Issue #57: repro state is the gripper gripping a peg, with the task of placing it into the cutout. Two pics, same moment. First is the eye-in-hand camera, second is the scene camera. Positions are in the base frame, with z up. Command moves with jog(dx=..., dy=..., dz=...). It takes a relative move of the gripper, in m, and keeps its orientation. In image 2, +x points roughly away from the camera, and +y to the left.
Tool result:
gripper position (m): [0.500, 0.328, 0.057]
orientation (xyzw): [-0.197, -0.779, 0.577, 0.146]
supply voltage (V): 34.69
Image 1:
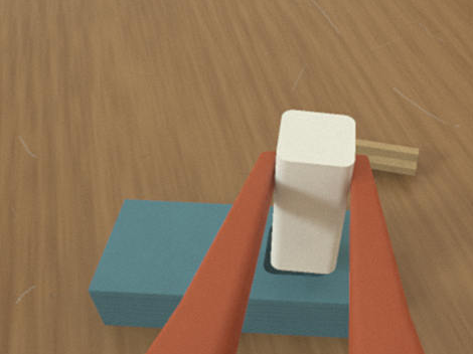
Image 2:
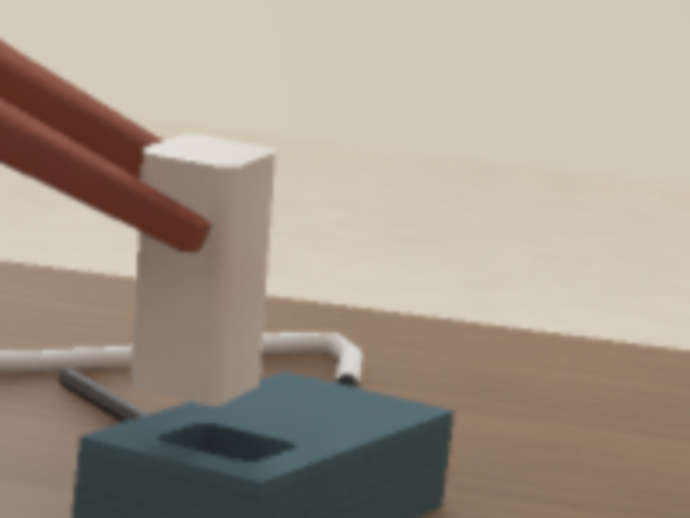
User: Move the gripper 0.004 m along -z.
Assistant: jog(dx=0.000, dy=0.000, dz=-0.004)
